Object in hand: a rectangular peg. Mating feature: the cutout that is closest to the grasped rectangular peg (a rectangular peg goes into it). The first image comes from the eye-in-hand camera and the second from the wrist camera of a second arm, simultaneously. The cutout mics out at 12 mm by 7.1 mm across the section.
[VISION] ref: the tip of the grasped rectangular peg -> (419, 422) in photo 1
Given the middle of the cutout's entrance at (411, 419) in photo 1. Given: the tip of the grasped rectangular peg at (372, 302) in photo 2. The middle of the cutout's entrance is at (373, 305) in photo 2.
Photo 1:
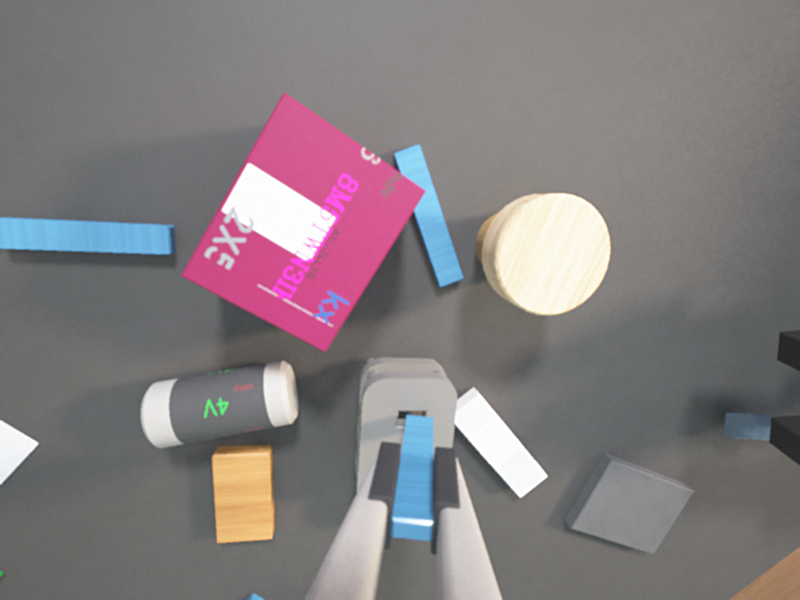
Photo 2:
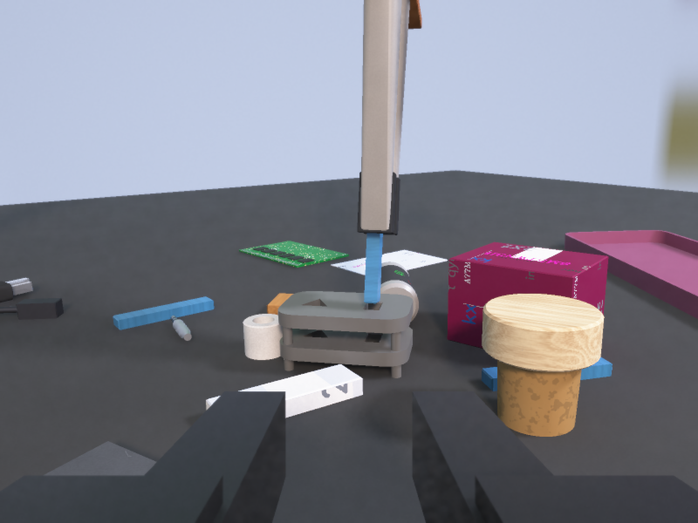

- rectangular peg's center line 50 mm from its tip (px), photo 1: (413, 502)
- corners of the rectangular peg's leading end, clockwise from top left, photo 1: (408, 415), (432, 417), (431, 428), (407, 426)
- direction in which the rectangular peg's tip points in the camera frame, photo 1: [0.07, -0.21, 0.98]
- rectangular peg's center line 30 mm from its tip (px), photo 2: (374, 241)
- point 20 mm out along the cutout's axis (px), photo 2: (372, 266)
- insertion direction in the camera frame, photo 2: [0.02, 0.97, 0.23]
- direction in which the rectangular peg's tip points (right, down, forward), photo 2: [-0.04, 1.00, 0.02]
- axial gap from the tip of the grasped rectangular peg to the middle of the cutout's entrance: 3 mm
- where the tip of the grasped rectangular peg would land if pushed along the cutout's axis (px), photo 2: (372, 307)
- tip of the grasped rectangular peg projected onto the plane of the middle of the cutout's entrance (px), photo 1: (418, 419)
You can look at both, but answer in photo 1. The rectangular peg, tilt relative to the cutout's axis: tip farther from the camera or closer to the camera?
farther
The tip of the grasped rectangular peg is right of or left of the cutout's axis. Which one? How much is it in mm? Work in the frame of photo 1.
right, 3 mm
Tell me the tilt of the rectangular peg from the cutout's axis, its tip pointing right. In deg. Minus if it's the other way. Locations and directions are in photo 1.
12
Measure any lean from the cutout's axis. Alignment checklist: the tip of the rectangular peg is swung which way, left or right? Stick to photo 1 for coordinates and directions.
right
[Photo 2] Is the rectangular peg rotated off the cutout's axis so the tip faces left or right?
left
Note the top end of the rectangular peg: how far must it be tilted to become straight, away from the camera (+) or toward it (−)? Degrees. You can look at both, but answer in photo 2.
-13°
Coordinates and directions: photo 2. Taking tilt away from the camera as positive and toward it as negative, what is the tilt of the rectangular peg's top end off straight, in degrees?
+13°
